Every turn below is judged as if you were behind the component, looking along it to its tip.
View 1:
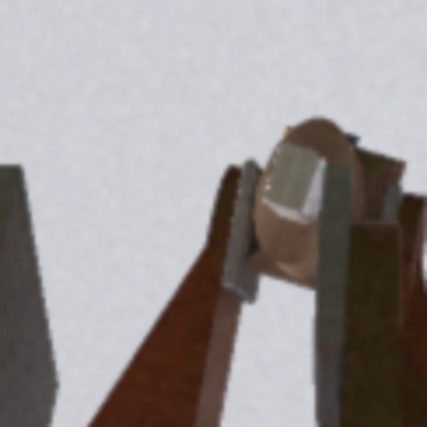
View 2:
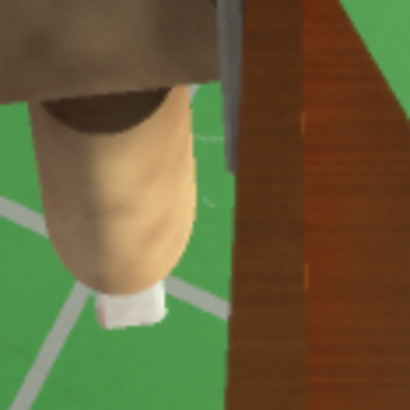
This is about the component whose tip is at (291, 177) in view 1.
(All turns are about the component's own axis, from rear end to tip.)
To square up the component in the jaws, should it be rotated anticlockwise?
no
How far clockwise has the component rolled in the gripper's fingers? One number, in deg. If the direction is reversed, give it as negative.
-8
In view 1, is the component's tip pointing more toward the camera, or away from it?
toward
